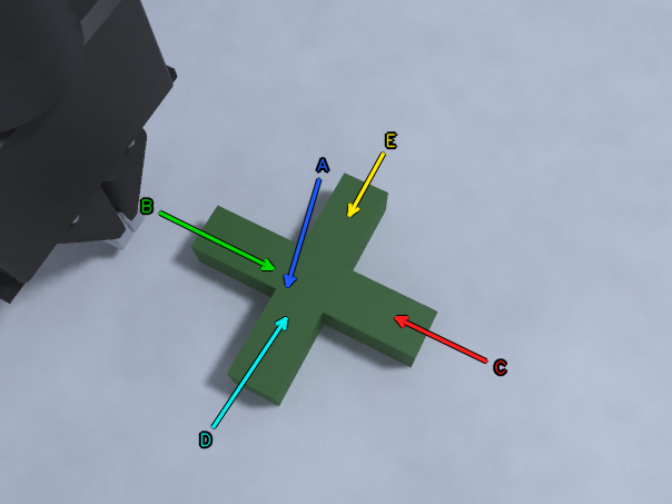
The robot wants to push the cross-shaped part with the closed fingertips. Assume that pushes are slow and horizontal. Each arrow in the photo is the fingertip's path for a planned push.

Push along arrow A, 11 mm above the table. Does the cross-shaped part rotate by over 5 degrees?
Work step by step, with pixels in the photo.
The push goes from (319, 179) to (287, 285).
In the photo, it goes mostly down.
The center of mass is at (312, 285).
The push's line passes left of the center of mass.
Pushing down, left of the center of mass, turns it counterclockwise.
Answer: Yes
